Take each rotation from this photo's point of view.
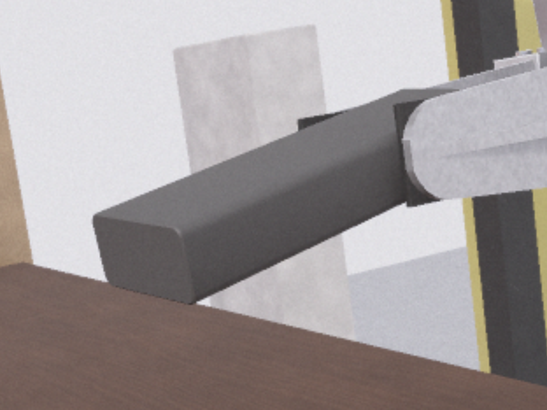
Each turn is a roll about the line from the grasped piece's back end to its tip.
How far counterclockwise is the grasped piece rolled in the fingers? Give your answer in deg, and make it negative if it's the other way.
-8.4
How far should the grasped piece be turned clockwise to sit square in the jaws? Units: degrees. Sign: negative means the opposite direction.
-8.4
